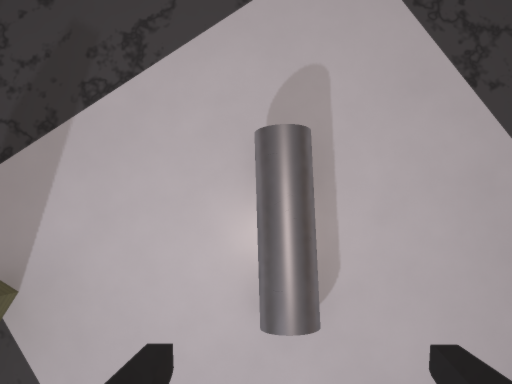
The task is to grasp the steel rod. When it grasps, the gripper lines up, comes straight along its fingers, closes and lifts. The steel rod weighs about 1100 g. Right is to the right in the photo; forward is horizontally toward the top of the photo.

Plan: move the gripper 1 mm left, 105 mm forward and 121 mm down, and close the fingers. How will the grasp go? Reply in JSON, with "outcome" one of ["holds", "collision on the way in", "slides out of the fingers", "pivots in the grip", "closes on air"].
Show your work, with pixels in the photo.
Open fingertips: (222, 121) and (334, 120)
Their height above the table: 32 mm
Way in: clear.
The fingers overlap it by 7 mm from their tips.
They meet a corner or a slope.
That's too steep for friction to hold.
Answer: {"outcome": "slides out of the fingers"}
